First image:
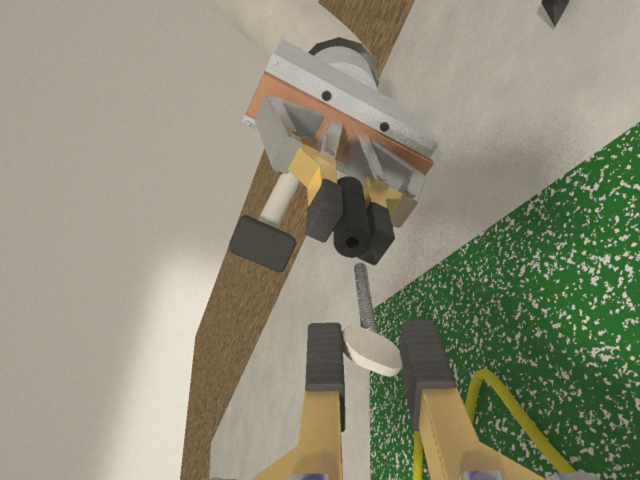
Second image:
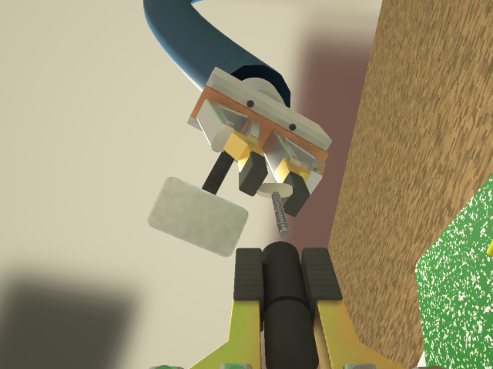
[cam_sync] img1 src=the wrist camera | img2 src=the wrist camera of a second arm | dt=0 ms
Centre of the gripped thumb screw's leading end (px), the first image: [360, 267]
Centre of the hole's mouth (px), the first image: [352, 242]
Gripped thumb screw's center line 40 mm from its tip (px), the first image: [372, 353]
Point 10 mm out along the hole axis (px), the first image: [354, 259]
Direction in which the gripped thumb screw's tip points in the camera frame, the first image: [0.00, -0.46, 0.89]
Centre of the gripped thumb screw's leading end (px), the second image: [284, 234]
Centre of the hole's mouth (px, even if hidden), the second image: [279, 256]
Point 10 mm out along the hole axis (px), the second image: [277, 238]
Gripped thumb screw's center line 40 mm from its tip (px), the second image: [274, 189]
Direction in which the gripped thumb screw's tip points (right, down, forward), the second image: [0.02, 0.39, -0.92]
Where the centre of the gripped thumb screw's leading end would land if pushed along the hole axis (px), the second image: [287, 254]
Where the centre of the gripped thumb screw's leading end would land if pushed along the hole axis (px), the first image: [357, 247]
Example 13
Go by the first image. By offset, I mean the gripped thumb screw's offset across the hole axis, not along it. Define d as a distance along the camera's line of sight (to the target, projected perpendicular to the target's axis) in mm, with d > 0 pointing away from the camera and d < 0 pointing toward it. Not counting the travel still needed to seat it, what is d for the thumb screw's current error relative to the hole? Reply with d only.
2
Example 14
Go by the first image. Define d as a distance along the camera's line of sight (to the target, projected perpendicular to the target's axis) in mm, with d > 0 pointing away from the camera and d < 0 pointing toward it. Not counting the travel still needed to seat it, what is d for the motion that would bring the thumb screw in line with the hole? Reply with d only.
-2
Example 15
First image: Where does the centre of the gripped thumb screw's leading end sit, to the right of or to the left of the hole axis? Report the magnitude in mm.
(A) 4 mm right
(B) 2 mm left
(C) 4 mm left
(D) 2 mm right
D
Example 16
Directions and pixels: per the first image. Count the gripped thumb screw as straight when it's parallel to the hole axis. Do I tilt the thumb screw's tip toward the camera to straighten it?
Yes.
